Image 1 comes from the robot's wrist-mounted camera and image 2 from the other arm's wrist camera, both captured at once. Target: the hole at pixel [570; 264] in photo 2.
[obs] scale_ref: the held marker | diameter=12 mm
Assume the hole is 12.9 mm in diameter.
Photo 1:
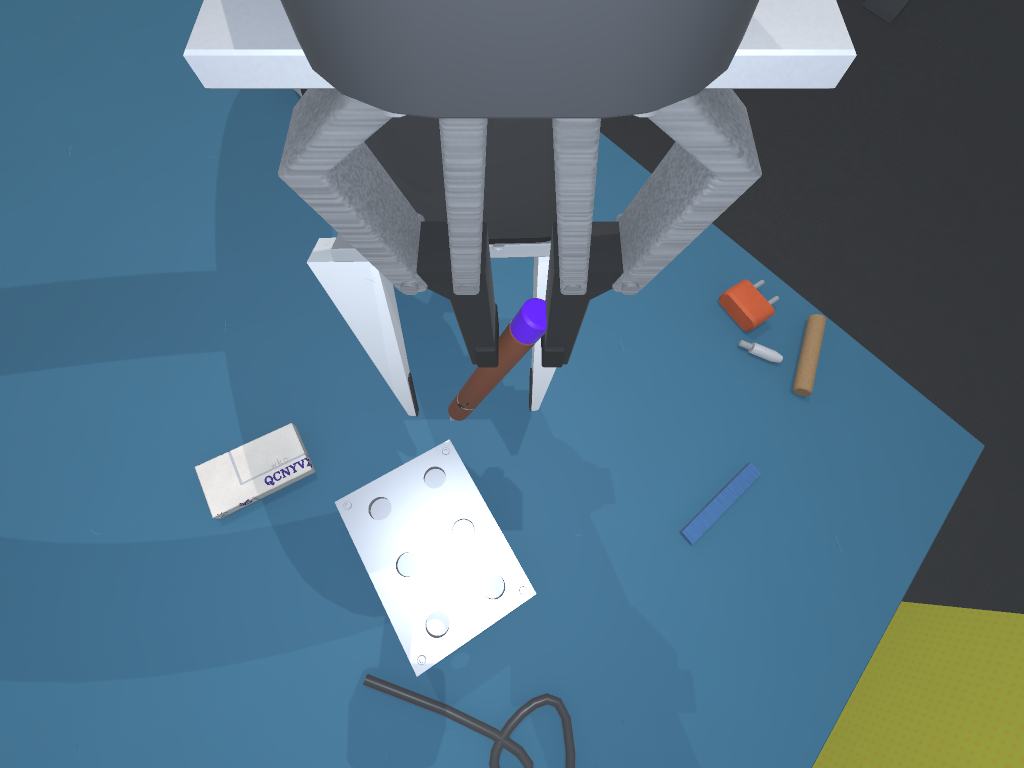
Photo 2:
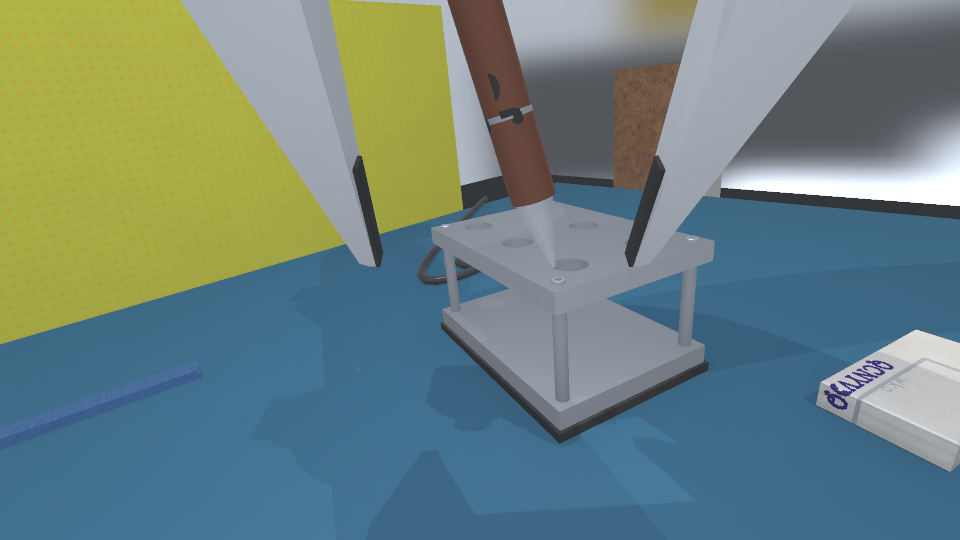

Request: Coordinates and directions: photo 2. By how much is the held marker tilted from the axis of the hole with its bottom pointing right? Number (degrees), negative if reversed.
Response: 13
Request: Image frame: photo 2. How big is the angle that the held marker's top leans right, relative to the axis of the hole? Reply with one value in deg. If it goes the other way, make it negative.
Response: -13
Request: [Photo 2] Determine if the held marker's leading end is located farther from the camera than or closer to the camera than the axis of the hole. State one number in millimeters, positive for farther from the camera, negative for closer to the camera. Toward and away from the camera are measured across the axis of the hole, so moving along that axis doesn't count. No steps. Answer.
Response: -33
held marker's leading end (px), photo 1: (451, 419)
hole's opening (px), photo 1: (434, 477)
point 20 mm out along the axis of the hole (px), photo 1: (433, 471)
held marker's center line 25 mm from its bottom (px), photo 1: (460, 407)
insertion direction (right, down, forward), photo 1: [-0.12, 0.36, 0.93]
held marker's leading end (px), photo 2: (553, 266)
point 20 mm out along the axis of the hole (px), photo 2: (568, 209)
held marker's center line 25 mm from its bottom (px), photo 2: (528, 180)
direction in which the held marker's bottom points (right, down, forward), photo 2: [0.31, 0.89, 0.33]
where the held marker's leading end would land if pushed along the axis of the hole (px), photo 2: (555, 305)
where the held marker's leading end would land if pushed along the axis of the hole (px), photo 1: (451, 425)
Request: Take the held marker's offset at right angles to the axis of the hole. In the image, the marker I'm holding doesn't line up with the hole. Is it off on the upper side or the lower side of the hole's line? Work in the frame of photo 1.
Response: upper
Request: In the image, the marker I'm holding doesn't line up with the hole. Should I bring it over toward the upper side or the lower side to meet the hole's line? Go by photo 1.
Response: lower
